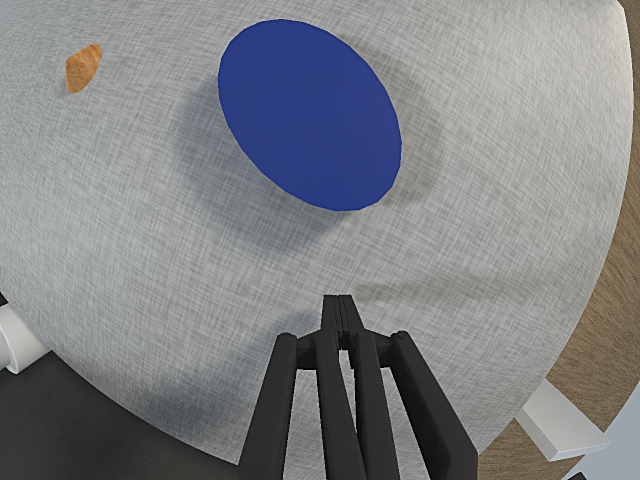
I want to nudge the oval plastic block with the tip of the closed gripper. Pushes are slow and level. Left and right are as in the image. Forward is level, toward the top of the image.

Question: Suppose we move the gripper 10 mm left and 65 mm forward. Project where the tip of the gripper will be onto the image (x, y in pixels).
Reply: [318, 180]

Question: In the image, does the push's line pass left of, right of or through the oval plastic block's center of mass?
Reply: Through it

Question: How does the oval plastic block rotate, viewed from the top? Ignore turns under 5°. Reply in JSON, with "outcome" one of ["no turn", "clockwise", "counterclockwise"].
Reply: {"outcome": "no turn"}

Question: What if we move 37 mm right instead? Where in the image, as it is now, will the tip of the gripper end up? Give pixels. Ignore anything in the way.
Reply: [403, 301]

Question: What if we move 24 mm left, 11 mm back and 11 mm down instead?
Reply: [294, 313]
